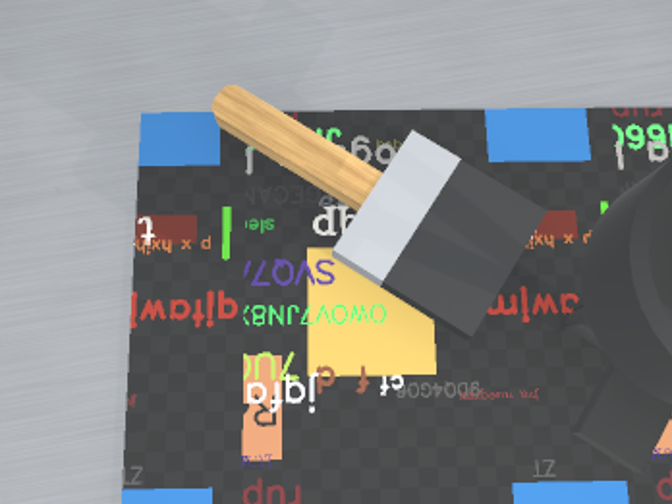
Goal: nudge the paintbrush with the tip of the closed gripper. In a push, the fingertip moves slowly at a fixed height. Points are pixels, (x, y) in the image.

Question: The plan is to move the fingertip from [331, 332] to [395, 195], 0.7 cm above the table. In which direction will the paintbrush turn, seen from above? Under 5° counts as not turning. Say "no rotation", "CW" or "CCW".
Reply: no rotation
